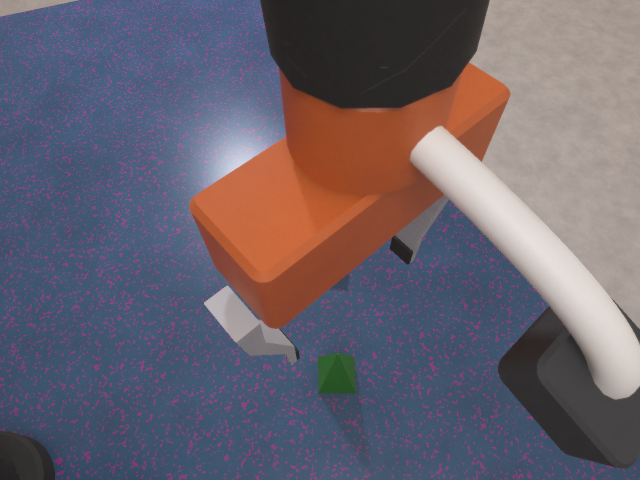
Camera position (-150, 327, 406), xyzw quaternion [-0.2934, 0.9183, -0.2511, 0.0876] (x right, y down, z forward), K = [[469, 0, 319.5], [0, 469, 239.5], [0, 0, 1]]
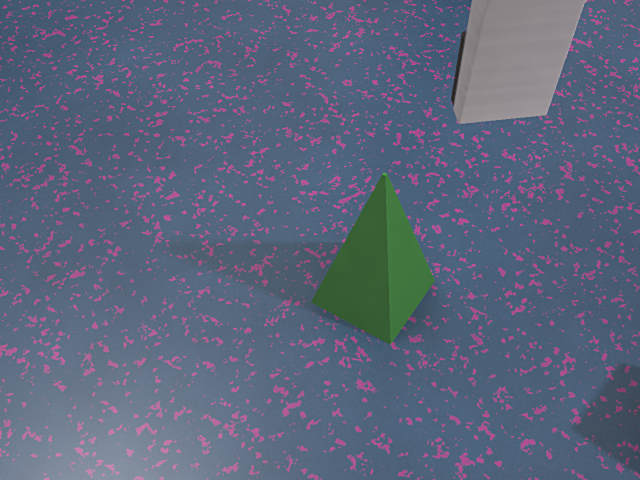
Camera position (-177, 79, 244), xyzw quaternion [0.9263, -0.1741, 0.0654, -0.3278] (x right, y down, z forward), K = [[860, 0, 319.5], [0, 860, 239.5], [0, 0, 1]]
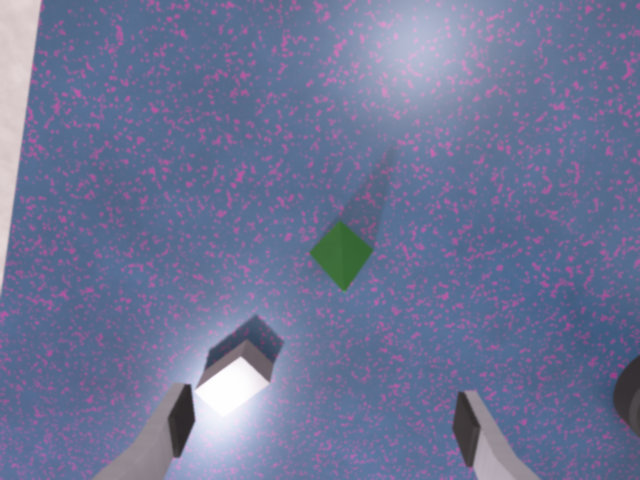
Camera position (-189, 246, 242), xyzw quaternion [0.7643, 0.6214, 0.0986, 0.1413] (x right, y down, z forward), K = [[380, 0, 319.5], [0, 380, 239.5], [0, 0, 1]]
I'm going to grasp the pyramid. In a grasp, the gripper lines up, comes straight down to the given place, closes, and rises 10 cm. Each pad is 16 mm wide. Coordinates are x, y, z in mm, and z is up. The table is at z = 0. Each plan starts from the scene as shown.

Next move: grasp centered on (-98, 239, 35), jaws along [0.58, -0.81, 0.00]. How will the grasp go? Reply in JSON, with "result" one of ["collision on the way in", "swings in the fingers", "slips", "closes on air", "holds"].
{"result": "holds"}

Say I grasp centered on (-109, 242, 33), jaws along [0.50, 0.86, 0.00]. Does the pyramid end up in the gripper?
No.

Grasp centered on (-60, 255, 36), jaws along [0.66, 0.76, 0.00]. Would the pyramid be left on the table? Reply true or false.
true

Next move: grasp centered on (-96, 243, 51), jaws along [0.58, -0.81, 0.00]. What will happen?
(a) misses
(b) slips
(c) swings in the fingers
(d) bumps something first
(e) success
e

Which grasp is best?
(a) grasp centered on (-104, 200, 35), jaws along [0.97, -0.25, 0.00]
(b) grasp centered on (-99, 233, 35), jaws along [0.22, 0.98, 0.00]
(b)

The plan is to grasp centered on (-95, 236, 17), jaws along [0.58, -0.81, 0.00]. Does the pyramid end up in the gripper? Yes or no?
Yes
